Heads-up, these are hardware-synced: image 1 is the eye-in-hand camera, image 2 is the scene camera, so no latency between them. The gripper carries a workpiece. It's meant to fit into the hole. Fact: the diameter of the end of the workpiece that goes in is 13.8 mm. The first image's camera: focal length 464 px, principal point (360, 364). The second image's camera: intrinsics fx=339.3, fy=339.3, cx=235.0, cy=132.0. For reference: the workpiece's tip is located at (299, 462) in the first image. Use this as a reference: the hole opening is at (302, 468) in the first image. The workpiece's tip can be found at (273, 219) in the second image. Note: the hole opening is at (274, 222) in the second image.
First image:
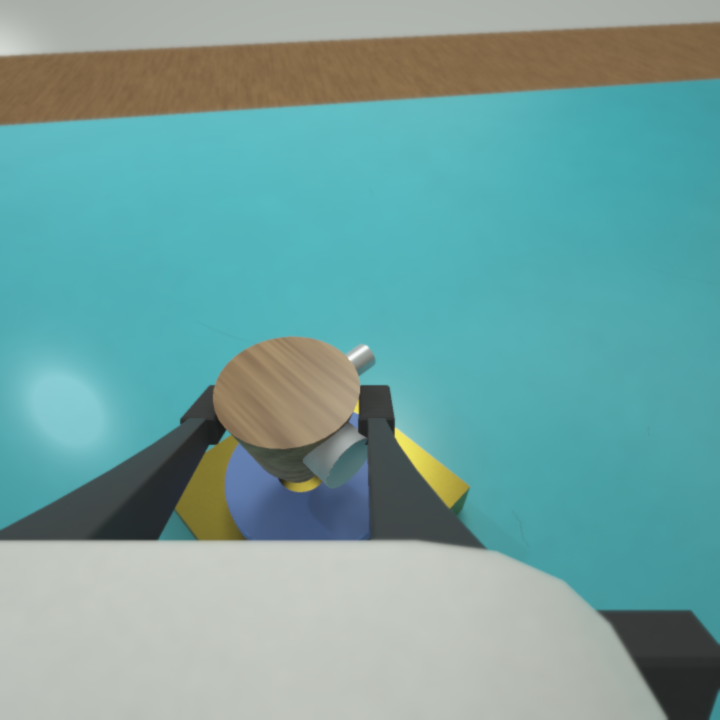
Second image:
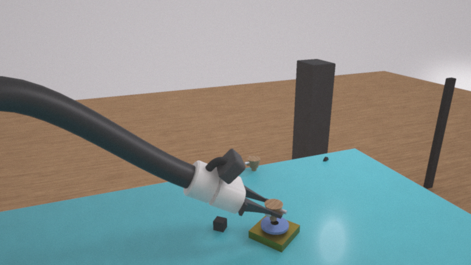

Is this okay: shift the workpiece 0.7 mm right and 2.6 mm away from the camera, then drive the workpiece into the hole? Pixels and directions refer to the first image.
Yes. It's already straight, so go ahead.

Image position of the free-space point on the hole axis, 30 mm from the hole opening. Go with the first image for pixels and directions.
(291, 408)

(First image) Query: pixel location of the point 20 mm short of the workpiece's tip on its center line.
(292, 422)

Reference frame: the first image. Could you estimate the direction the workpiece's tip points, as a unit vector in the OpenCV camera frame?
[-0.02, 0.68, 0.73]

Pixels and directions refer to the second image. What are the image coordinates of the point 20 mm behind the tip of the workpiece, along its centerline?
(273, 210)

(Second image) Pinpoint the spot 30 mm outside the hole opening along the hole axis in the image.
(275, 209)

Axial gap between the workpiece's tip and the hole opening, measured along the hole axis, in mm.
7.7 mm

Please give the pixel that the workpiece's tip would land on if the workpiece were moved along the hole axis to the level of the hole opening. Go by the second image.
(273, 222)

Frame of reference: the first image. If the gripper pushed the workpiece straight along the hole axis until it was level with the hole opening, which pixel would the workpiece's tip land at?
(301, 476)

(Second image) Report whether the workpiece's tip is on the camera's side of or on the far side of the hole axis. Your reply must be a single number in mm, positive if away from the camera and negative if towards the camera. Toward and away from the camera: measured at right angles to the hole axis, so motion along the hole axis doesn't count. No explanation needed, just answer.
-0.7

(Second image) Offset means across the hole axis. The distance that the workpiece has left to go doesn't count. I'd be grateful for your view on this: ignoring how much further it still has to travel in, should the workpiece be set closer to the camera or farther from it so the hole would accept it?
farther
